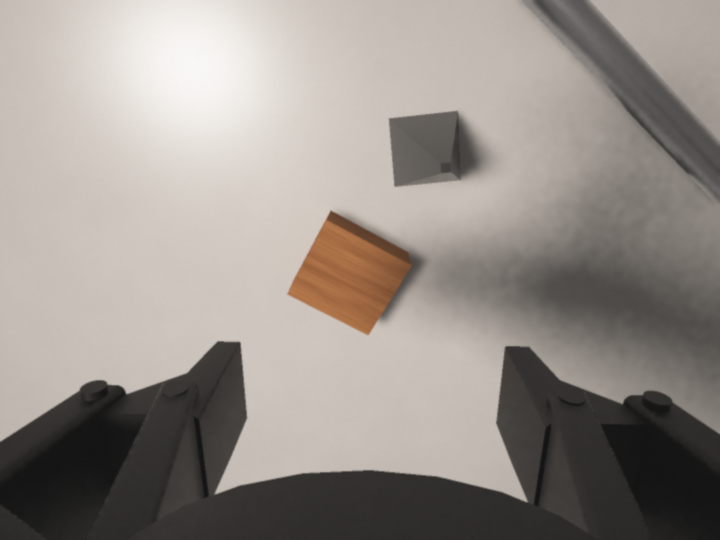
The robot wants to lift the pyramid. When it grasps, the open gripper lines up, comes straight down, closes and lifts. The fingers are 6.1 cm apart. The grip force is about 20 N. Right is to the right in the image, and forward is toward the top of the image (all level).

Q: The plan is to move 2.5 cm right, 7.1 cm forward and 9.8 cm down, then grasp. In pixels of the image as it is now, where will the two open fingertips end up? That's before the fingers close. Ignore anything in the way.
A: (359, 83) and (519, 83)

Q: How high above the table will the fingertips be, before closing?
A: 5.2 cm

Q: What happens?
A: The fingers miss it, and close on air.

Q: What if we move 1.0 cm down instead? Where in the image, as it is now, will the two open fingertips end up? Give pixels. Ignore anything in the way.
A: (253, 360) and (490, 364)

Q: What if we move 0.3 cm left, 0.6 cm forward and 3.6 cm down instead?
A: (261, 299) and (461, 302)

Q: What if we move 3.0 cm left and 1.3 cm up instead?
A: (90, 411) and (371, 417)
